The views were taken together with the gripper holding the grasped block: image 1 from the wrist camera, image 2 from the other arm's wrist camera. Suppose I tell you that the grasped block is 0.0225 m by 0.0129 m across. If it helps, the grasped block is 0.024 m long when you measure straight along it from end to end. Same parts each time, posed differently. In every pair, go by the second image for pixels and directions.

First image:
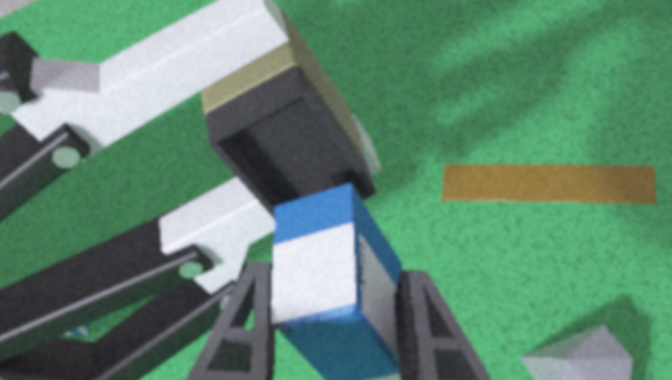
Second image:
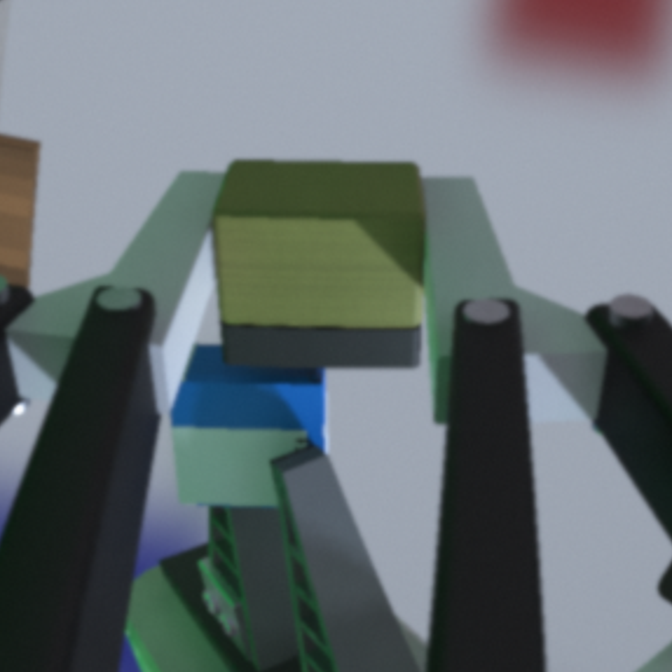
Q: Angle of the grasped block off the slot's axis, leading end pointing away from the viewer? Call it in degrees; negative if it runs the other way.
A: +11
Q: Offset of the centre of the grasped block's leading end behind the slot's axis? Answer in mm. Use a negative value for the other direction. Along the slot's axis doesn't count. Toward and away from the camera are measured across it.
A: +2.4
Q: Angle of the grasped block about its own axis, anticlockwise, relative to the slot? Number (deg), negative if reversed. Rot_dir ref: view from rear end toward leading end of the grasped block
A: -2
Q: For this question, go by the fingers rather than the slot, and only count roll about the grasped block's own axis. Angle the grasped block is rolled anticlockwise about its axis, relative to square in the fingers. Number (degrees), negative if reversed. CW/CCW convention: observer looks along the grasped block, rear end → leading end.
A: +30
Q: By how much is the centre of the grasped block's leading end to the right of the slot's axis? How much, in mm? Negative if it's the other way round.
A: -11.1

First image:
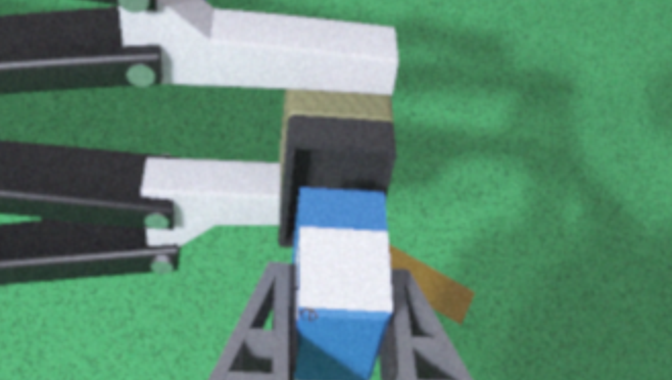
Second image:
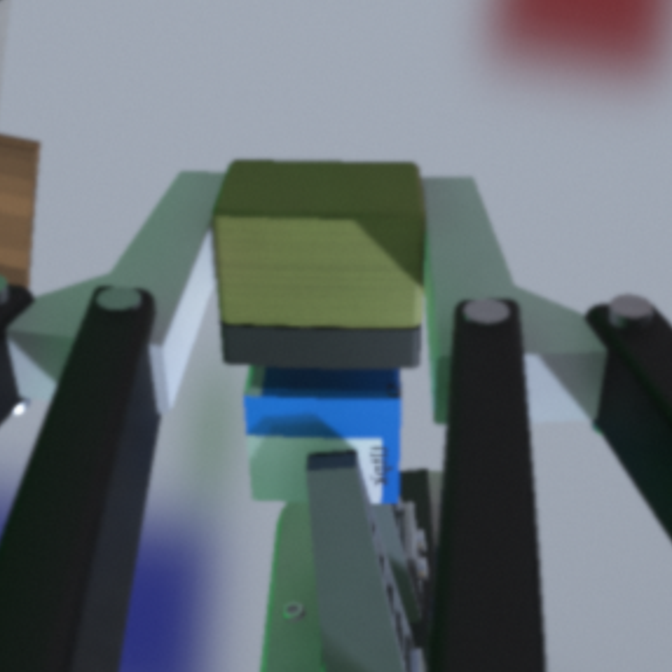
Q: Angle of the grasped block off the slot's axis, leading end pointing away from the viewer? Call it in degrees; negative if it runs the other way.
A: 0
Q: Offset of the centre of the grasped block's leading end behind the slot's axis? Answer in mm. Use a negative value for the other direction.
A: 0.0
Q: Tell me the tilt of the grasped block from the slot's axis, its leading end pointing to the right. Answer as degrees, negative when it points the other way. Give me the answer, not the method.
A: 0
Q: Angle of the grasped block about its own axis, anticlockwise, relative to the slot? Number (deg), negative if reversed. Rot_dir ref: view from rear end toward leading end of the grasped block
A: 0
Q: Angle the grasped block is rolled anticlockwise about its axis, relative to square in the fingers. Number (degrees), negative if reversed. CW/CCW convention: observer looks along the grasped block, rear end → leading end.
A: 0
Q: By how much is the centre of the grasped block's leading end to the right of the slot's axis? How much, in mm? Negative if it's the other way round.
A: 0.0
